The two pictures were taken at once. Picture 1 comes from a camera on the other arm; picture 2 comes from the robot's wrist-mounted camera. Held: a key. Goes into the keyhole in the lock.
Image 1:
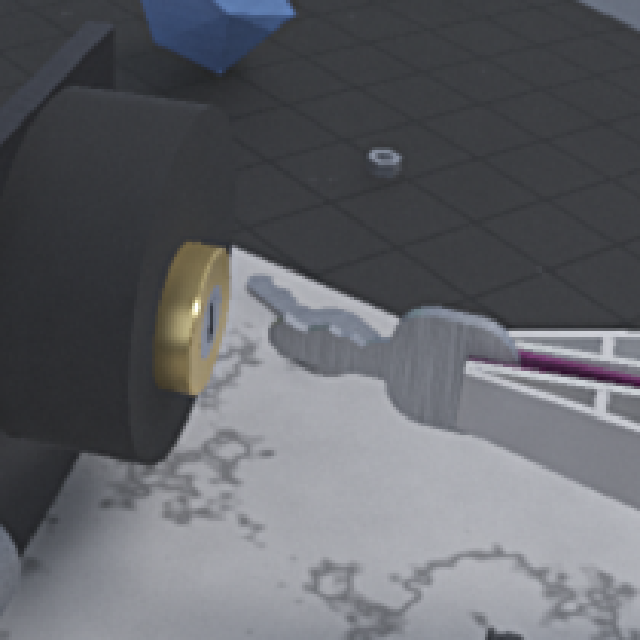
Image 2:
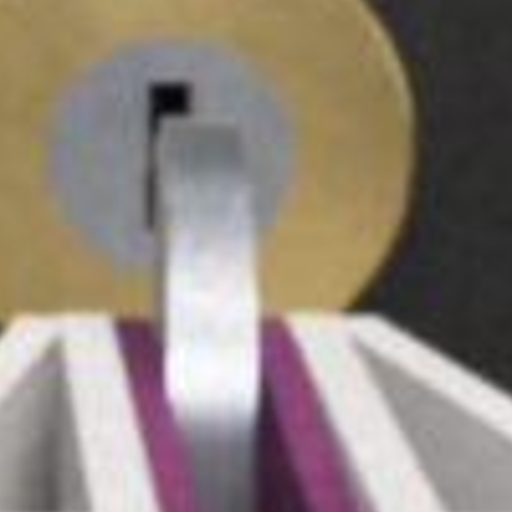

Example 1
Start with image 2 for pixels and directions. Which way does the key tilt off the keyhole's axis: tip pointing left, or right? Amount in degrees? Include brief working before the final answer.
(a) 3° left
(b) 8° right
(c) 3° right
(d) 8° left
Tip at x=175, y=199
30 mm back along its center line: x=193, y=377
If it were straight, that would be at x=234, y=389
The difference has a component of 35.9 px left
At about 22.11 px/mm, that's 35.9 / 22.11 = 1.6 mm
Its rear end leans asin(1.6 / 30) = 3° that way, so its tip points right
So: c
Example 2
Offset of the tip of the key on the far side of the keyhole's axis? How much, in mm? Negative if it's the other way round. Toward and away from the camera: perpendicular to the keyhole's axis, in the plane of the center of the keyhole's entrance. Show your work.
Image 2: tip at x=175, y=199, keyhole at x=169, y=155
Image 1: tip at x=269, y=331, keyhole at x=211, y=322
Let g be the gap along the axis, d the offset away from image 2's camera, and s the offset to the right in image 2
s ≈ -0.4 mm
In image 2 it looks 2.4 mm out along the axis: 0.28 g + 0.96 d = 2.4
In image 1 it looks 11.6 mm out along the axis: 0.98 g + 0.17 d + 0.13 s = 11.6
Solving: g = 12.1 mm, d = -1.0 mm
So: -1.0
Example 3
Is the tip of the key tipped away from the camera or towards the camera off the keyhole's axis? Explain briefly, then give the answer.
If it were straight, the key would be seen about 17° from end-on
It's seen about 16° from end-on
Its rear end leans 17 - 16 = 1° towards the camera, so its tip points away from the camera
So: Away
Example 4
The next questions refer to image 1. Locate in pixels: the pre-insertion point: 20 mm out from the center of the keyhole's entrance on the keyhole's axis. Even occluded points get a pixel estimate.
x=309, y=341
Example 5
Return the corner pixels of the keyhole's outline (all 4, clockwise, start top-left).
x=213, y=299, x=212, y=338, x=208, y=345, x=210, y=305
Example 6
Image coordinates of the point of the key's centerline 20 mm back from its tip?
x=368, y=353
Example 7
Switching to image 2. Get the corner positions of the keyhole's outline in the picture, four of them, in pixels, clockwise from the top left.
x=148, y=81, x=192, y=81, x=189, y=230, x=146, y=230
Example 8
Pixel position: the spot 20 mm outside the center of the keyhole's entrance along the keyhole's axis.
x=201, y=258
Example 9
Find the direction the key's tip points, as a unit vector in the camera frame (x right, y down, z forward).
[0.05, -0.16, 0.99]
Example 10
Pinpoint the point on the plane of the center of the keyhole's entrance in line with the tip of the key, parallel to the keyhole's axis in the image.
x=158, y=141
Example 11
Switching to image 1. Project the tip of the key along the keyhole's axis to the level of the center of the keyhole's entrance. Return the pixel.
x=210, y=320
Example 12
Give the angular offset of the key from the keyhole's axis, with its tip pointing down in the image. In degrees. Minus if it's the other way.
-1
